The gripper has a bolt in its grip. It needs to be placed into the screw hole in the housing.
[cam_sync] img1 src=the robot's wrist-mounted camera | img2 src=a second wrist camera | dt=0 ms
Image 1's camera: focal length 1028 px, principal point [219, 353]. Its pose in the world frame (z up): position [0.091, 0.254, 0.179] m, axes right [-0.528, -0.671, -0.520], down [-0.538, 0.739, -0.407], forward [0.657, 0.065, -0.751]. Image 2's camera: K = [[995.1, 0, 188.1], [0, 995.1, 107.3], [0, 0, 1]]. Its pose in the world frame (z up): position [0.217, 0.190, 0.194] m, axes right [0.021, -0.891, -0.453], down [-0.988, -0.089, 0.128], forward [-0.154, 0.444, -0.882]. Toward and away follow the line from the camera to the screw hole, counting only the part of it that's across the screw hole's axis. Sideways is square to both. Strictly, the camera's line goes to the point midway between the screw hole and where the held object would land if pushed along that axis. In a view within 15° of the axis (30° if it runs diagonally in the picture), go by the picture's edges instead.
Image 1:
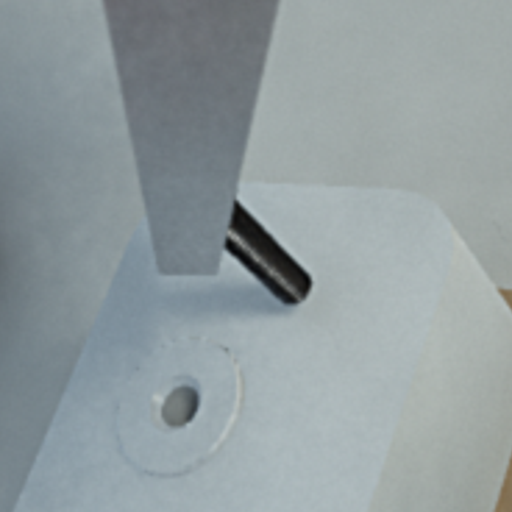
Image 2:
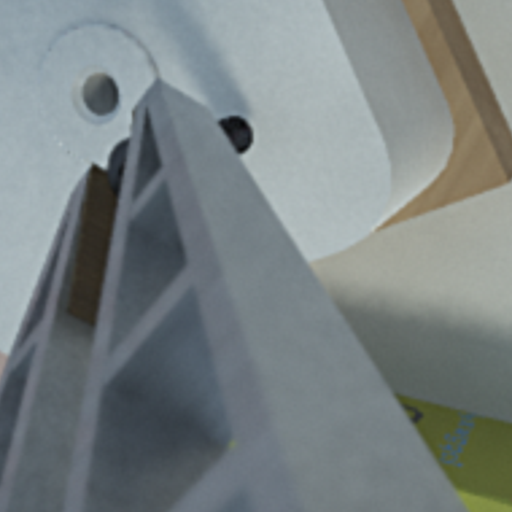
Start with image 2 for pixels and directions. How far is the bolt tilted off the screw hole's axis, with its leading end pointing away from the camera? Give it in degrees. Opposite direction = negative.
0
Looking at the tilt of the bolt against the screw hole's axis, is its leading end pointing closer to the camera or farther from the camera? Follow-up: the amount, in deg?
0°
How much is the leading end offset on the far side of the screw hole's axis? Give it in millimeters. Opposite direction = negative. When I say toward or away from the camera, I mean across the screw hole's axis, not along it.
-22.6
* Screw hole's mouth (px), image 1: [175, 403]
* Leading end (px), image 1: [295, 288]
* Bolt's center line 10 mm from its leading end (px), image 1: [263, 256]
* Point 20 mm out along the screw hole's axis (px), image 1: [95, 349]
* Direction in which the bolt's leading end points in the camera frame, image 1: [0.51, 0.40, 0.76]
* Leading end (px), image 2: [235, 134]
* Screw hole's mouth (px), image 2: [96, 95]
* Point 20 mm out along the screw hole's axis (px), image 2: [20, 111]
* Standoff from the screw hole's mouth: 1.5 mm
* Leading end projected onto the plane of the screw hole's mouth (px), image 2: [240, 133]
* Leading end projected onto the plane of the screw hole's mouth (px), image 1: [300, 292]
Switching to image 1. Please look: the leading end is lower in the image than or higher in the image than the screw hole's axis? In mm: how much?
24.8 mm higher
